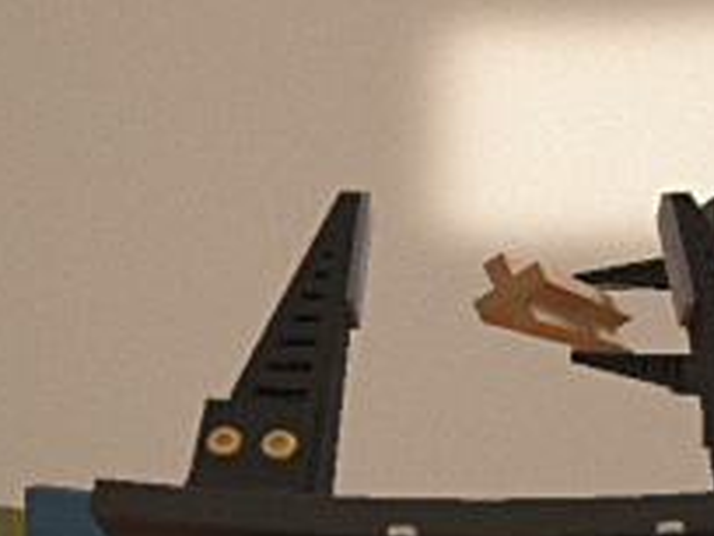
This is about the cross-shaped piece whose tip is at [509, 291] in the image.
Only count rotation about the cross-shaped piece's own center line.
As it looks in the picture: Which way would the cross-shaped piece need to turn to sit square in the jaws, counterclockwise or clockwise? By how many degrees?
29 degrees clockwise
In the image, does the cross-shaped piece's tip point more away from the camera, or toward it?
Toward
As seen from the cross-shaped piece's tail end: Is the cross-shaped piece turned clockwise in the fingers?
Yes
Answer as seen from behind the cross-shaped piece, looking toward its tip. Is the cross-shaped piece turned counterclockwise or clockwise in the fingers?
Clockwise
